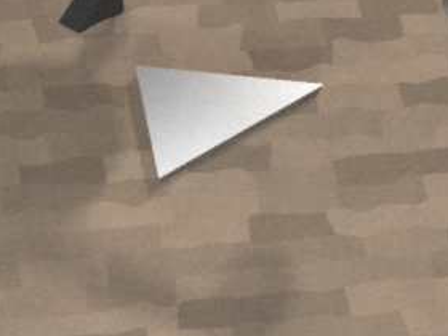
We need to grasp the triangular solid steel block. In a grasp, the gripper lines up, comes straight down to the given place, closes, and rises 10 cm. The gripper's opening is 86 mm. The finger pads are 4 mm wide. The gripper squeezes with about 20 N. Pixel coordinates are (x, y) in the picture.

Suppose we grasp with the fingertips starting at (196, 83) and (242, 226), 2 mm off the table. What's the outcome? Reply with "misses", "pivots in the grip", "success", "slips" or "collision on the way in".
collision on the way in
